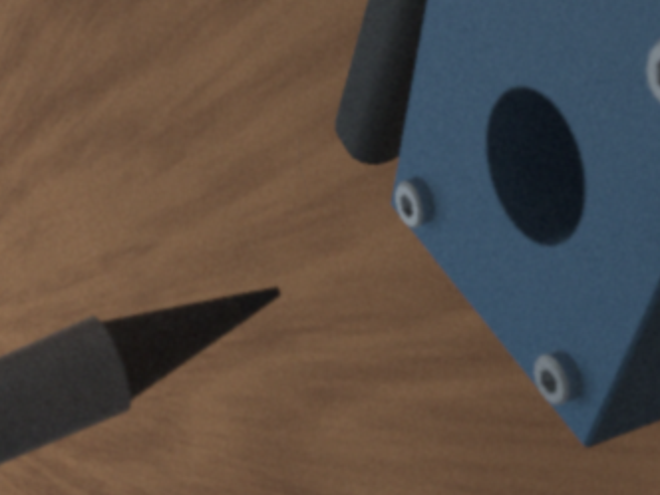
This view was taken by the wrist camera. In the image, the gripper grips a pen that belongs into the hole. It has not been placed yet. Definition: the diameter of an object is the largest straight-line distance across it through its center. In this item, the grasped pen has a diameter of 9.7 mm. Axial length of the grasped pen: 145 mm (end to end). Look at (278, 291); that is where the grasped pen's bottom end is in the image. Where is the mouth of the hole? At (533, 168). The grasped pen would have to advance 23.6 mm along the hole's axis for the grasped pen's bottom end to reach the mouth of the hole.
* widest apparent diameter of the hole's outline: 164 px
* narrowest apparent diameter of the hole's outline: 92 px
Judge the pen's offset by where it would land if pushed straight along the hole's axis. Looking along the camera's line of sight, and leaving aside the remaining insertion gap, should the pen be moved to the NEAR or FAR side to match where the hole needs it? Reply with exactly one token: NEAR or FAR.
FAR
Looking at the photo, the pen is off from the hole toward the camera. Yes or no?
Yes
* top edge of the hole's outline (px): (507, 89)
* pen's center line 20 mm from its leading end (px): (67, 382)
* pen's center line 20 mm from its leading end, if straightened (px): (67, 382)
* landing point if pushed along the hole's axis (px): (549, 175)
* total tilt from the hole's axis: 0°
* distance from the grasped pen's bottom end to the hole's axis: 2.4 mm
